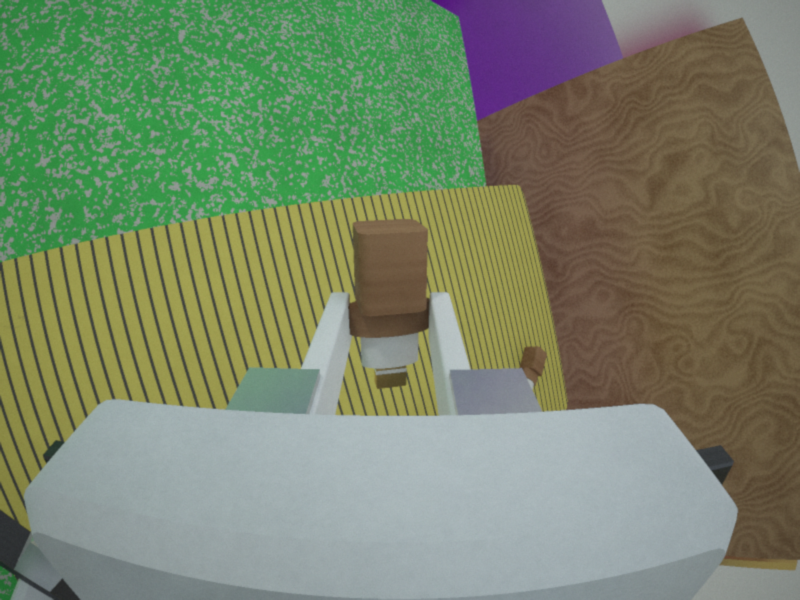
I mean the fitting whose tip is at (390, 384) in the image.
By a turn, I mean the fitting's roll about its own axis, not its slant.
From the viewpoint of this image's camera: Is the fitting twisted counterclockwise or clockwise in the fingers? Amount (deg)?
13° counterclockwise
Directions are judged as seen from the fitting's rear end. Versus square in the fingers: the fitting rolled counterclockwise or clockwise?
counterclockwise
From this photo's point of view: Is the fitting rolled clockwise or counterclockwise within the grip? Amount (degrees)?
13° counterclockwise
